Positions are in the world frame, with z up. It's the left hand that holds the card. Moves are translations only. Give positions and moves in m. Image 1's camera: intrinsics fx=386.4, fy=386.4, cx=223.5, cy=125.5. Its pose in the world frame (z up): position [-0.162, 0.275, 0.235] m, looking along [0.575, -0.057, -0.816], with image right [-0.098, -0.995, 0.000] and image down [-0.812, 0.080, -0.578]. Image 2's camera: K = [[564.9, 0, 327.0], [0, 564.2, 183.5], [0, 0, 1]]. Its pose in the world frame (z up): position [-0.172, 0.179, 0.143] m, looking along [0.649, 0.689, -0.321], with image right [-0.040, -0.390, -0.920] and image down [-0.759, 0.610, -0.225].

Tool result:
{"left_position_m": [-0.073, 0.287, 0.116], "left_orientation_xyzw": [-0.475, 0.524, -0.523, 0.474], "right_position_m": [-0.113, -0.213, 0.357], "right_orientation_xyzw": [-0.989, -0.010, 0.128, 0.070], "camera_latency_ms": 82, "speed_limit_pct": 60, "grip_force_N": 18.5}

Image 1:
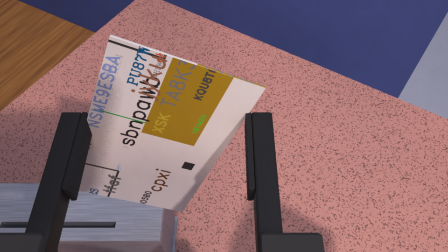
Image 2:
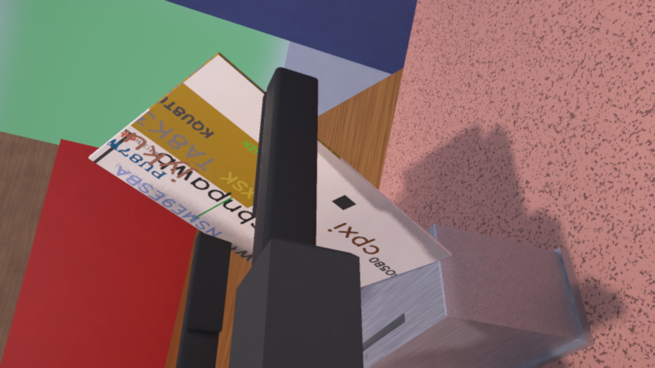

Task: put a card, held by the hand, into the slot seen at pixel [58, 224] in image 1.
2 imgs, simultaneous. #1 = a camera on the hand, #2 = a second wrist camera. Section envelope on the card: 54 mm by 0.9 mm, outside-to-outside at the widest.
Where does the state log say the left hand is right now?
[-0.073, 0.287, 0.116]
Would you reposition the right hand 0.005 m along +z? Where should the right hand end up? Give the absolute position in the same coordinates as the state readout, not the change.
[-0.113, -0.213, 0.362]
